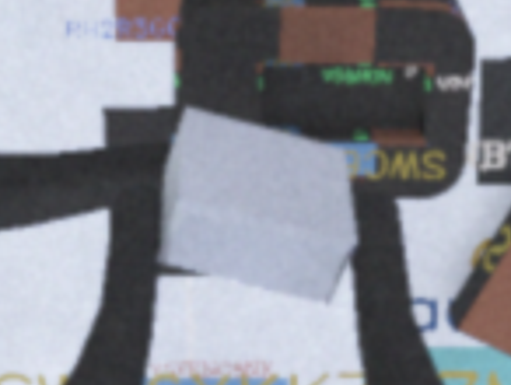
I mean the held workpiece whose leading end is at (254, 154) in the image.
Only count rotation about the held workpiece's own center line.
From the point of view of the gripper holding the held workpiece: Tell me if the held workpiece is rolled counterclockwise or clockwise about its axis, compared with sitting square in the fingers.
clockwise
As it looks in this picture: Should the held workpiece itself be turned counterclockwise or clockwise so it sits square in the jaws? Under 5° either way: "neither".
counterclockwise
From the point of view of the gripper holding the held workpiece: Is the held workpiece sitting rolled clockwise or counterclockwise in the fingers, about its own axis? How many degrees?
16° clockwise
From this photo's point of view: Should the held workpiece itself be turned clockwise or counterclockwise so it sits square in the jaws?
counterclockwise
